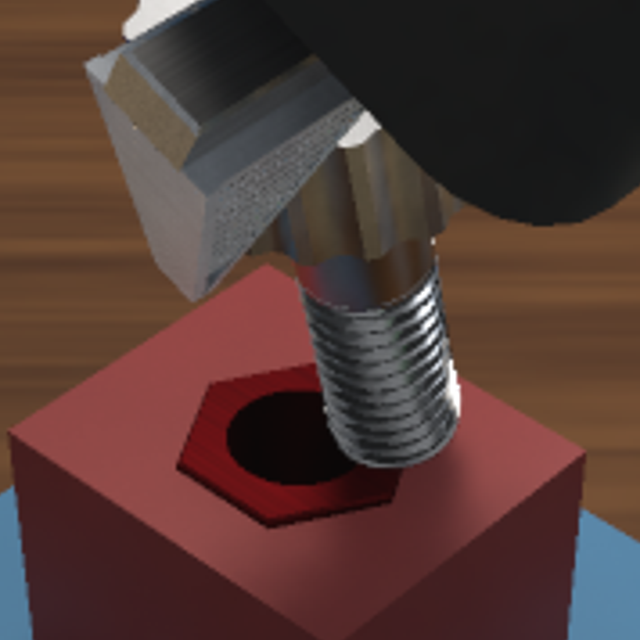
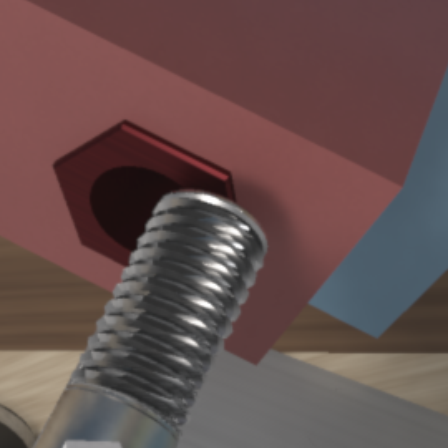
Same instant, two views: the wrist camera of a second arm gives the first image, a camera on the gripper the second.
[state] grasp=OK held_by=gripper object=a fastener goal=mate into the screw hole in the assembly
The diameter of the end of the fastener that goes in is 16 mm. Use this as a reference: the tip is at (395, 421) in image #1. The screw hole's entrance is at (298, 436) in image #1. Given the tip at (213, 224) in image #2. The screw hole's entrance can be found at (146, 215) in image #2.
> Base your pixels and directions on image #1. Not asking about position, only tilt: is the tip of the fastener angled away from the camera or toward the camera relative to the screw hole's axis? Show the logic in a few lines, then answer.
If it were straight, the fastener would be seen about 49° from end-on
It's seen about 39° from end-on
Its tail end leans 49 - 39 = 10° toward the camera, so its tip points away from the camera
=> Away
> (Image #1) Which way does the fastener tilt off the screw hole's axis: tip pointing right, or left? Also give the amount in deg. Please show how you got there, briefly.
Tip at (395, 421)
30 mm back along its center line: (363, 250)
If it were straight, that would be at (401, 215)
The difference has a component of 38.2 px left
At about 9.11 px/mm, that's 38.2 / 9.11 = 4.2 mm
Its tail end leans asin(4.2 / 30) = 8° that way, so its tip points right
=> Right, 8 degrees
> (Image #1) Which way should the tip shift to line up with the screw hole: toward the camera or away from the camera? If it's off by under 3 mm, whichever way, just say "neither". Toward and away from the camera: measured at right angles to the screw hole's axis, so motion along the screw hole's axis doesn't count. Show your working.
Image #1: tip at (395, 421), screw hole at (298, 436)
Image #2: tip at (213, 224), screw hole at (146, 215)
Let g be the gap along the axis, d the offset away from image #1's camera, and s the offset to the right in image #1
s ≈ 11.6 mm
In image #1 it looks 1.8 mm out along the axis: 0.75 g + 0.66 d - 0.02 s = 1.8
In image #2 it looks -3.1 mm out along the axis: 0.76 g - 0.45 d - 0.46 s = -3.1
Solving: g = 2.8 mm, d = -0.2 mm
=> neither
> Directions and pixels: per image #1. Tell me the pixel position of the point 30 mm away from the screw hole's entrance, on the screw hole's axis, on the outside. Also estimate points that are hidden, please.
(296, 233)
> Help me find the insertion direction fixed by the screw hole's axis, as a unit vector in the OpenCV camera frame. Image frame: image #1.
[-0.02, 0.69, 0.72]
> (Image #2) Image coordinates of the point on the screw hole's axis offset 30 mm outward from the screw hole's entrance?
(55, 380)
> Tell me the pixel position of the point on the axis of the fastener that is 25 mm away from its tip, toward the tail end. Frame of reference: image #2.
(134, 389)
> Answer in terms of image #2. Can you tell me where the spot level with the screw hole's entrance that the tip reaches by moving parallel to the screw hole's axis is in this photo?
(221, 209)
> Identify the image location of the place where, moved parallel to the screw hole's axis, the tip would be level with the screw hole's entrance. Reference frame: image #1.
(395, 439)
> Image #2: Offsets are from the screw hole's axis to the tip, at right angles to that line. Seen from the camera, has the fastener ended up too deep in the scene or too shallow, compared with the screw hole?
Too shallow
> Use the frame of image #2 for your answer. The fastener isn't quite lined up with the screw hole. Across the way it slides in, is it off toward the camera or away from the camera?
toward
